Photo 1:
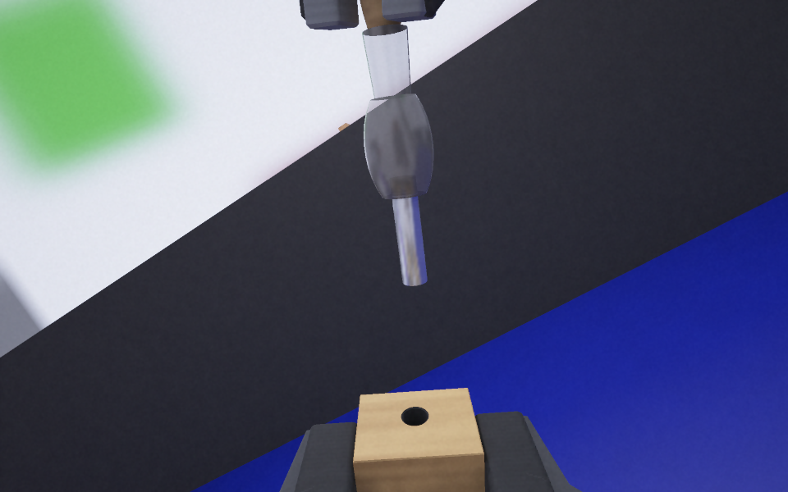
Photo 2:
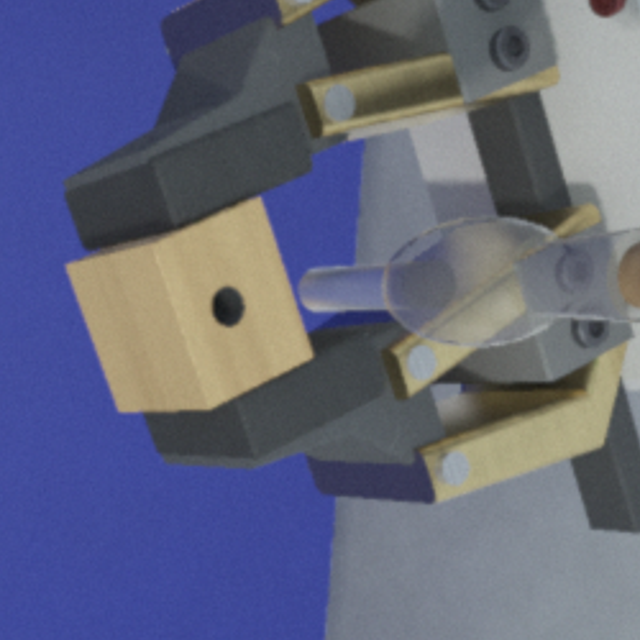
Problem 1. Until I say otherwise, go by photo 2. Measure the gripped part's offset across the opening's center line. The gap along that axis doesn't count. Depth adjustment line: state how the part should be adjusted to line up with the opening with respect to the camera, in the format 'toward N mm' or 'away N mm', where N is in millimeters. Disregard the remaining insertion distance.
away 6.1 mm

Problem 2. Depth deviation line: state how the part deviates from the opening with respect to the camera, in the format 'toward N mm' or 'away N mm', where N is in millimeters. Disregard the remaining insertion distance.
toward 6.1 mm

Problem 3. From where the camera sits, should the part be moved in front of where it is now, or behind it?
behind

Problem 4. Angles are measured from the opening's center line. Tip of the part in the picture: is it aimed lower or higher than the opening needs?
higher

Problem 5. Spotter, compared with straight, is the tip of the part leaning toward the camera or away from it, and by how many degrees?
Away from the camera, 4°
